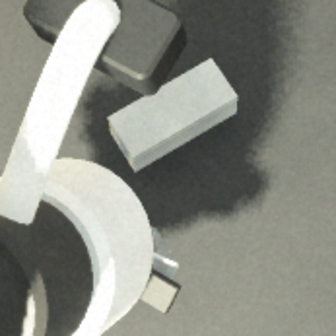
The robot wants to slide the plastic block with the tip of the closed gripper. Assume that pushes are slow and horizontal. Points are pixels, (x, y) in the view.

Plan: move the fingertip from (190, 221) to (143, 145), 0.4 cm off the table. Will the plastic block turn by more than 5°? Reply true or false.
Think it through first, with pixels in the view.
In the view, it goes mostly up.
The center of mass is at (173, 115).
The push's line passes left of the center of mass.
Pushing up, left of the center of mass, turns it clockwise.
Answer: true
